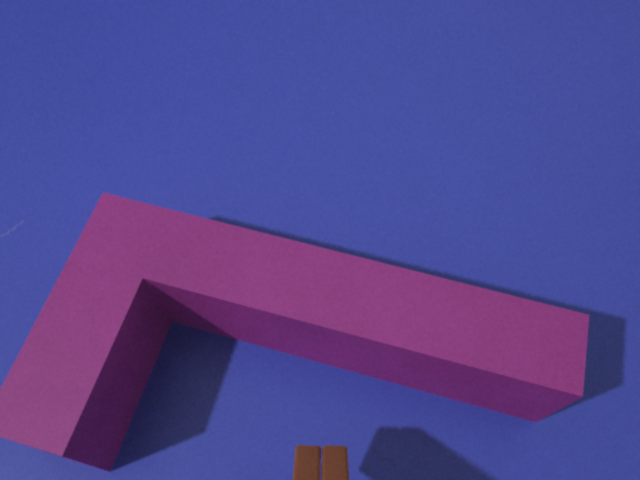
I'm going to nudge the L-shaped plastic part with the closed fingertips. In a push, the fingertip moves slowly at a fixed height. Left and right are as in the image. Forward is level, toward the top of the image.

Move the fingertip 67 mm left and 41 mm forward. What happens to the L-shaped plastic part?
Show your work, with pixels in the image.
The push goes from [321, 466] to [19, 270].
In the image, it goes mostly left.
The center of mass is at [265, 323]. Projected to the push's height, it's at [263, 314].
The push's line passes below the center of mass.
Pushing left, below the center of mass, turns it clockwise.
Answer: It slides, and turns clockwise by about 20° (seen from above).

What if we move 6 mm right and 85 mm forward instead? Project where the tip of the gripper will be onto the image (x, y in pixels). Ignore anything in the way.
[345, 115]
